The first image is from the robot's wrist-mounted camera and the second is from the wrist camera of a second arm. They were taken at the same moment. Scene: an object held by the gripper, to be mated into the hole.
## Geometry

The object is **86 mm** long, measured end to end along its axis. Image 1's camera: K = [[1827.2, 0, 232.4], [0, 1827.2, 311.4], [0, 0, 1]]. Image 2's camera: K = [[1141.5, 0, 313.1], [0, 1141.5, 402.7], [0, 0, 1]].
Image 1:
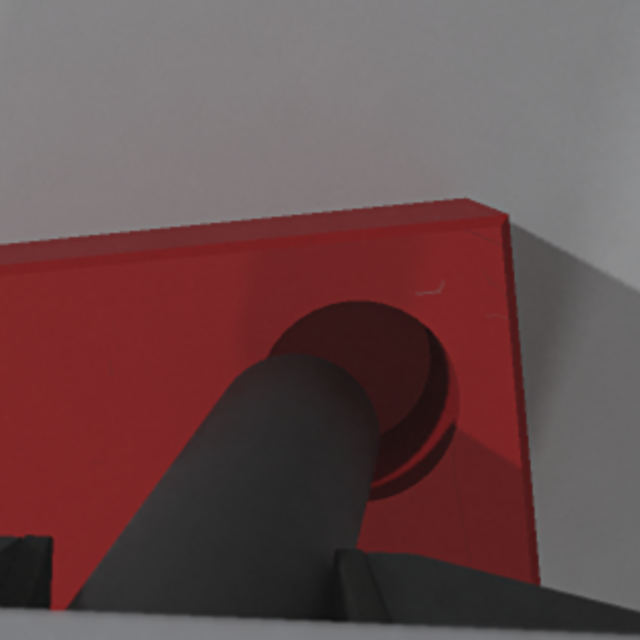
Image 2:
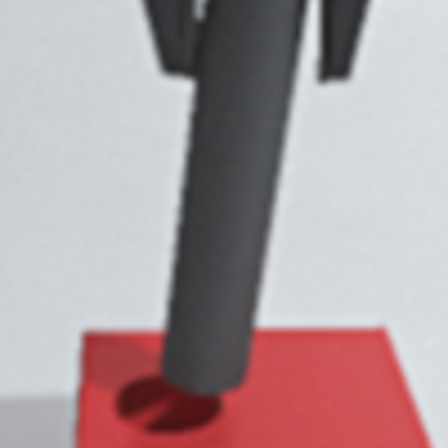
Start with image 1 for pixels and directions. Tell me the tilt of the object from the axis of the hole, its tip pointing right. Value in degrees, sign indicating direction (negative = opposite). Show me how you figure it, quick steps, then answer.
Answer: Tip at (295, 436)
50 mm back along its center line: (230, 577)
If it were straight, that would be at (305, 552)
The difference has a component of 74.9 px left
At about 13.49 px/mm, that's 74.9 / 13.49 = 5.6 mm
Its rear end leans asin(5.6 / 50) = 6° that way, so its tip points right
Answer: 6

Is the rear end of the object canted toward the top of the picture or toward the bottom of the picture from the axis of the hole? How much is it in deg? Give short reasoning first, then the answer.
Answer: Tip at (295, 436)
50 mm back along its center line: (230, 577)
If it were straight, that would be at (305, 552)
The difference has a component of 26.7 px toward the bottom of the picture
At about 13.22 px/mm, that's 26.7 / 13.22 = 2.0 mm
Its rear end leans asin(2.0 / 50) = 2° that way, so its tip points toward the top of the picture
Answer: 2 deg down

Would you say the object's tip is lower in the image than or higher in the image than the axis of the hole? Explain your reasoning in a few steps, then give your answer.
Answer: Tip at (295, 436), hole at (357, 401)
Gap along the axis ≈ 5.8 mm
Pushed straight in, it lands at (295, 427)
Its miss has a component of 25.4 px toward the bottom of the picture
Scale that way ≈ 9.49 px/mm
Offset = 25.4 / 9.49 = 2.7 mm
Answer: Lower

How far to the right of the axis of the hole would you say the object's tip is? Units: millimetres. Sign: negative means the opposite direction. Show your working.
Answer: Tip at (295, 436), hole at (357, 401)
Gap along the axis ≈ 5.8 mm
Pushed straight in, it lands at (295, 427)
Its miss has a component of 62.8 px left
Scale that way ≈ 9.6 px/mm
Offset = 62.8 / 9.6 = 6.5 mm
Answer: -6.5
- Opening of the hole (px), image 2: (168, 403)
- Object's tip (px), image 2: (203, 370)
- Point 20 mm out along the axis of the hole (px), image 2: (167, 311)
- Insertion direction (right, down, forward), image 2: [-0.06, 0.83, 0.55]
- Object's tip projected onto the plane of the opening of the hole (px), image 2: (203, 396)

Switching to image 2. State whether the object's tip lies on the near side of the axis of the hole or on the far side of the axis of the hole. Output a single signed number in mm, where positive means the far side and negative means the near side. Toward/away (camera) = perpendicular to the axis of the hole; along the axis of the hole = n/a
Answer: 2.3

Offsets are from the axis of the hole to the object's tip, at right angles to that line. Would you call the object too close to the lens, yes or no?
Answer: No
